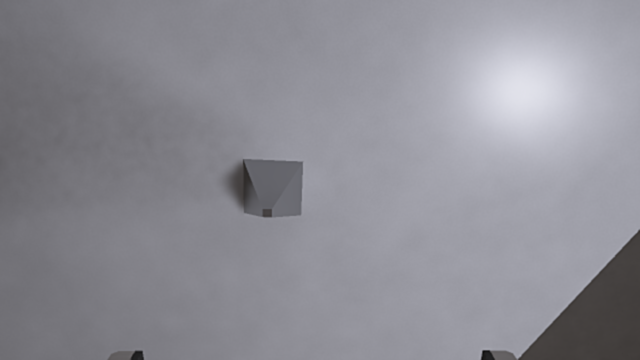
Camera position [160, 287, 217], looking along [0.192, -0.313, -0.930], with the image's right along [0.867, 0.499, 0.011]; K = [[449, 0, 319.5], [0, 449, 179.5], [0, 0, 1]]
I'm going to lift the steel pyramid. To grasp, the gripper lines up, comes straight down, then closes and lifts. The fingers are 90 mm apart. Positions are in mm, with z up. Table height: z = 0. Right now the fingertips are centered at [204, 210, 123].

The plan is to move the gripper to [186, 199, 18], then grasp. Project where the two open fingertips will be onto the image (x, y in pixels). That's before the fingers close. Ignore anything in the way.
[178, 199] and [363, 199]

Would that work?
Yes.

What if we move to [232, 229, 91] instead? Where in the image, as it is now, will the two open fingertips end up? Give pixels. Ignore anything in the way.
[280, 279] and [549, 279]

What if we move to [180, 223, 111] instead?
[97, 259] and [428, 260]

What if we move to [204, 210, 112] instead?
[158, 329] and [467, 329]

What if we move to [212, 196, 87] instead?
[186, 319] and [440, 319]

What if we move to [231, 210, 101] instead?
[247, 340] and [523, 340]
